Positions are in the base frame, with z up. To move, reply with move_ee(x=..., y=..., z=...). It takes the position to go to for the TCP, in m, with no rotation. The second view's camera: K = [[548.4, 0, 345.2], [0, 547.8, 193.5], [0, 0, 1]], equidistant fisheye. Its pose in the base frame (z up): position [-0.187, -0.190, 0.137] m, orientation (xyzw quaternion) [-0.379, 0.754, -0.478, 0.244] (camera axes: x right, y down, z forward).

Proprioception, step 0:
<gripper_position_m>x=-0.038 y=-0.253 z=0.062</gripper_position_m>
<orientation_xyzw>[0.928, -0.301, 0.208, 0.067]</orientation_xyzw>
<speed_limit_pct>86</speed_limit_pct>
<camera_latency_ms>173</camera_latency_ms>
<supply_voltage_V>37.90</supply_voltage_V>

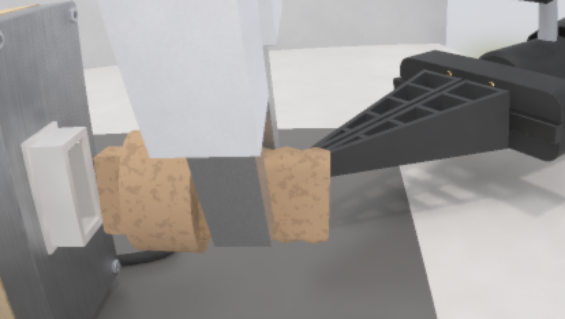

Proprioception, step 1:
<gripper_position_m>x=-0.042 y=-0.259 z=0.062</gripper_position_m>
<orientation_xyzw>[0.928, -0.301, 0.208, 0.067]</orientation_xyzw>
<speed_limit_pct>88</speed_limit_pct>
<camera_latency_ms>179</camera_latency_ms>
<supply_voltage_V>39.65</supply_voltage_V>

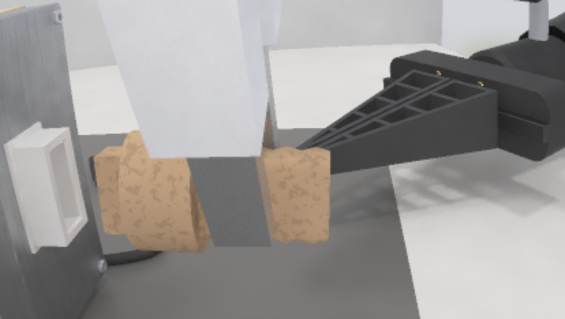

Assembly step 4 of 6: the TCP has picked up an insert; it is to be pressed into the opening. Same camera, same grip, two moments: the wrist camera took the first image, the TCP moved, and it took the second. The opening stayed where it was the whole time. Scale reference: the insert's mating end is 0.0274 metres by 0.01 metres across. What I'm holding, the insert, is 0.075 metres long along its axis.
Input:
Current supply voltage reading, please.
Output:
39.65 V
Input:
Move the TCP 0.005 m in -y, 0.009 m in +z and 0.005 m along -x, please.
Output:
move_ee(x=-0.047, y=-0.264, z=0.071)
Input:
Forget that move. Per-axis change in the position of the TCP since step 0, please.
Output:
x=-0.004 y=-0.006 z=0.000
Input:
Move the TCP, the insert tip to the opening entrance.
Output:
move_ee(x=-0.030, y=-0.248, z=0.062)
